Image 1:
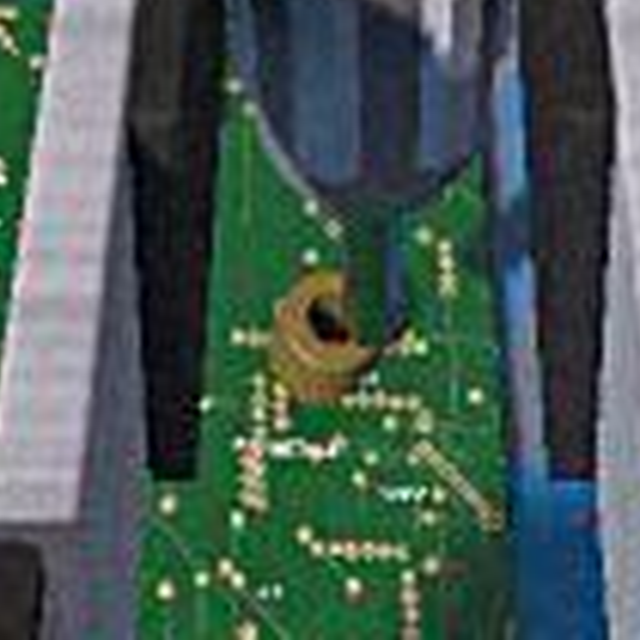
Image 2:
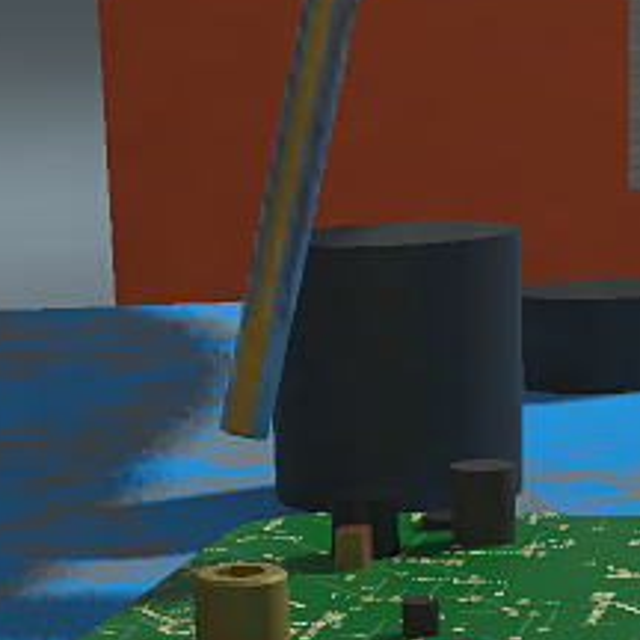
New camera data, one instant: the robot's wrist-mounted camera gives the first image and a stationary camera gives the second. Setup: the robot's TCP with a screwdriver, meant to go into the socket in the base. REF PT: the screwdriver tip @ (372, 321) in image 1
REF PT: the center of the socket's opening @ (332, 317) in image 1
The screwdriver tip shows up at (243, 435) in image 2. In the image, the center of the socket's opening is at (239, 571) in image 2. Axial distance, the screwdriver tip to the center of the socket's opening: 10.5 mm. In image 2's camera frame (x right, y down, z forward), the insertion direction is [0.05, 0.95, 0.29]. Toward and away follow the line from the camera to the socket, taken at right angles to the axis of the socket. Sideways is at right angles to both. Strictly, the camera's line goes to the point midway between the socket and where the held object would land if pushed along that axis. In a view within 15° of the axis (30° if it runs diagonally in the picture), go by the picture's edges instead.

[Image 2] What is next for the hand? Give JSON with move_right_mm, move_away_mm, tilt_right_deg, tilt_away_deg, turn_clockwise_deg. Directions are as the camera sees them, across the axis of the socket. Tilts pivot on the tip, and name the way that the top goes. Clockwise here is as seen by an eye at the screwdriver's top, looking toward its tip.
{"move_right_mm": -0.8, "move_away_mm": -5.4, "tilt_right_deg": -14, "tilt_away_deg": -5, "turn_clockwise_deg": -1}
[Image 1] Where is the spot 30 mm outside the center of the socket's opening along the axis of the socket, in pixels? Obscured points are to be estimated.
(412, 116)
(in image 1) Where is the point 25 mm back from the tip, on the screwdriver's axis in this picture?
(372, 202)
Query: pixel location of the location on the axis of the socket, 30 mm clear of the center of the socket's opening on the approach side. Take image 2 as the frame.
(223, 207)
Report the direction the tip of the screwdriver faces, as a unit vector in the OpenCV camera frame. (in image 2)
[-0.19, 0.96, 0.21]
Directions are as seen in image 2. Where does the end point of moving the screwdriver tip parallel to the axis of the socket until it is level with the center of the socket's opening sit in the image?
(248, 557)
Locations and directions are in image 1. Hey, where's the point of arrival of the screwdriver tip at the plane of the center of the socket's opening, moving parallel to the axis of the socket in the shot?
(344, 387)
